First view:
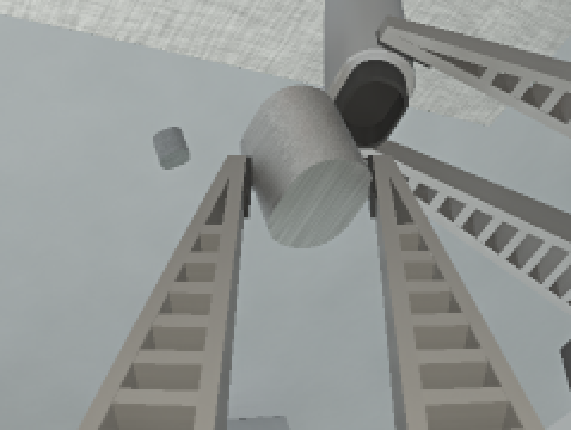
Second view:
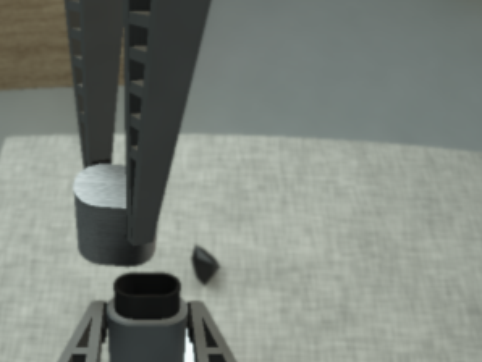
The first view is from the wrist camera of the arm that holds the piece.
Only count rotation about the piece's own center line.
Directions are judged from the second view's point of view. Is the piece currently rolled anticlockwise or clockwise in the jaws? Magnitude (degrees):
Clockwise, 31 degrees
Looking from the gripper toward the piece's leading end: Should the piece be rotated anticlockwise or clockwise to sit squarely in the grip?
Anticlockwise
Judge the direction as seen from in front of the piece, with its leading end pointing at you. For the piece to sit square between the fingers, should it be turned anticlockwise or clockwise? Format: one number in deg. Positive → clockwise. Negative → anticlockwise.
+31
